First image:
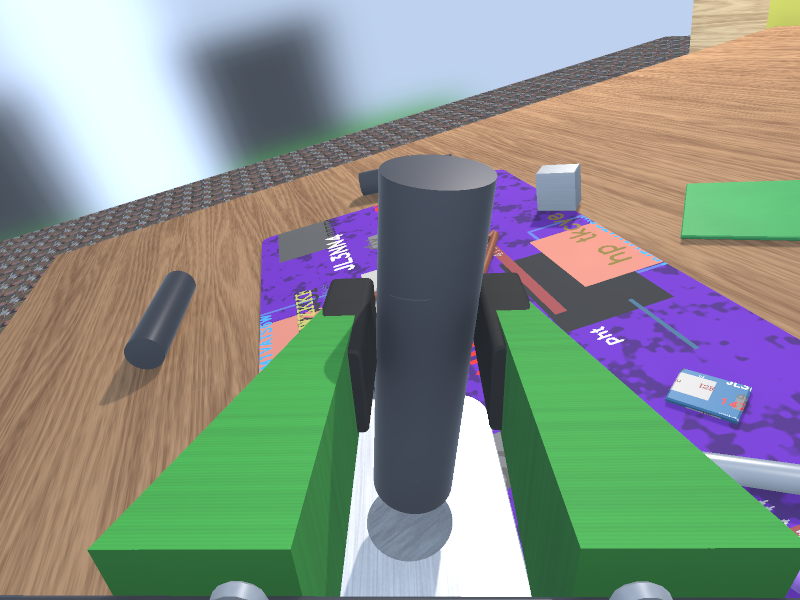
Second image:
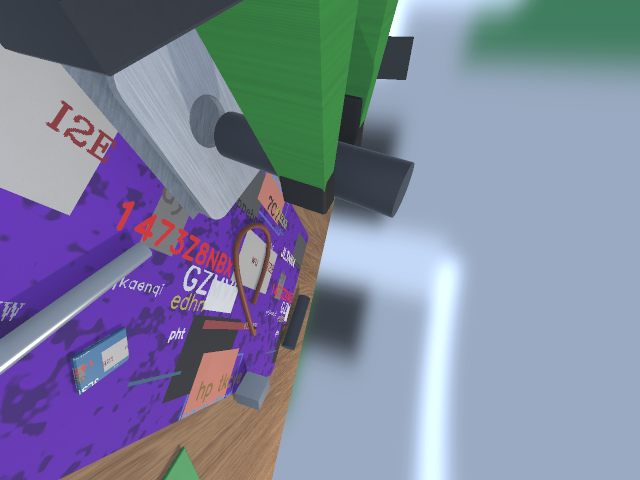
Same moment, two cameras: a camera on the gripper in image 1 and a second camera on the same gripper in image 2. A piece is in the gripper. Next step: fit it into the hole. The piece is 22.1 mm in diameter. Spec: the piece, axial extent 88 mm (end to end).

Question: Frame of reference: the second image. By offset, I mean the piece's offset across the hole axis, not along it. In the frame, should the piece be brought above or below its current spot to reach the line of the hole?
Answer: Above
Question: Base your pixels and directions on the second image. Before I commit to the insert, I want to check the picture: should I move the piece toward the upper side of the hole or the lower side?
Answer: Move it toward the upper side in the picture.
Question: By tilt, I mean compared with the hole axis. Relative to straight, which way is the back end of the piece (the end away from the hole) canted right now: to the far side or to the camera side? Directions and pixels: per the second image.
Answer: Camera side
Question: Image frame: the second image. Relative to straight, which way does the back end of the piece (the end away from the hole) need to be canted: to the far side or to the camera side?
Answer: Far side
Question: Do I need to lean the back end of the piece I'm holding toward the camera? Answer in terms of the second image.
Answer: No.
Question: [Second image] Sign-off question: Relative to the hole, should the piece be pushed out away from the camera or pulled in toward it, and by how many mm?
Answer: In toward the camera, 1 mm
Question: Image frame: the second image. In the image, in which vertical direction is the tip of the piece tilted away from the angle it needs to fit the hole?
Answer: Up
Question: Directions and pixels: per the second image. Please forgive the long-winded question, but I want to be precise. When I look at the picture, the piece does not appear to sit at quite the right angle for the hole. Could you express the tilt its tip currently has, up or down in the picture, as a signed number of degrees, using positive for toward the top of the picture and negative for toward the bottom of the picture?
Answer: +3.3°
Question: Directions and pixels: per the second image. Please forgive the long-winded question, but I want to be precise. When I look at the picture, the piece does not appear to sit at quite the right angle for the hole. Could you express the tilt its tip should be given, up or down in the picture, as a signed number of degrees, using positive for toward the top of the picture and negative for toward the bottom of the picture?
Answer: -3.3°
